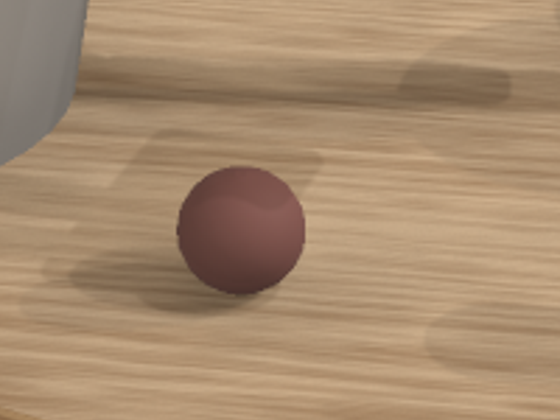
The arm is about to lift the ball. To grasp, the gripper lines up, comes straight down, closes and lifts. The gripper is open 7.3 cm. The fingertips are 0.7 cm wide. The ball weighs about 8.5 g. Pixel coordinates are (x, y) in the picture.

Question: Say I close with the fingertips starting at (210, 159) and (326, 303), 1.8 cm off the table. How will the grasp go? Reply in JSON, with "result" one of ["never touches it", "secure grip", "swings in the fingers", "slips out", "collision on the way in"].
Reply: {"result": "secure grip"}
